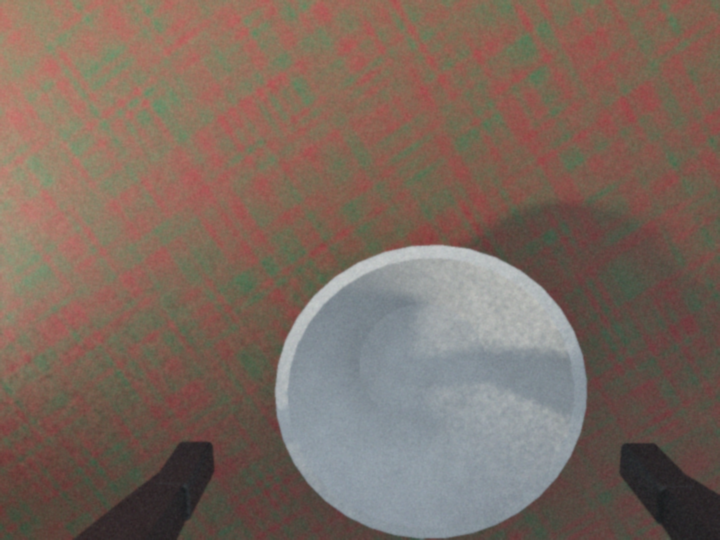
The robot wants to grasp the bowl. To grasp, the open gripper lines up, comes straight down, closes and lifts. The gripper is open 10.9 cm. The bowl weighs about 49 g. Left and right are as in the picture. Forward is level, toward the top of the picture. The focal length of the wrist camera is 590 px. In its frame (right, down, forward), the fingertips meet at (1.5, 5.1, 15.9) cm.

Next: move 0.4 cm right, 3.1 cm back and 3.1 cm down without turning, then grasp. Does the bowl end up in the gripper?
No.
